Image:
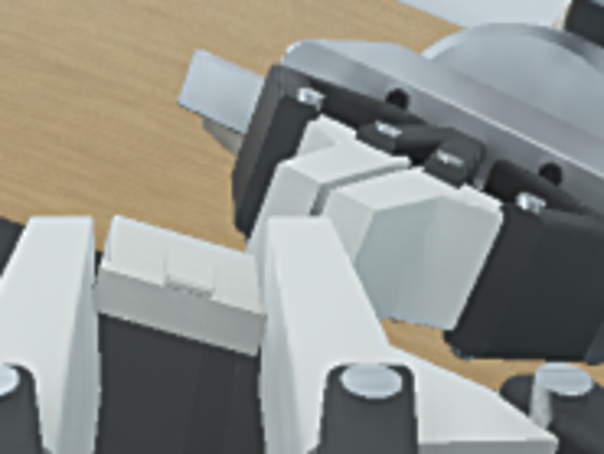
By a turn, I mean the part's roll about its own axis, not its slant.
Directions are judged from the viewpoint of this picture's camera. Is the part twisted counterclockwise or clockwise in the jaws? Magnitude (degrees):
Clockwise, 18°
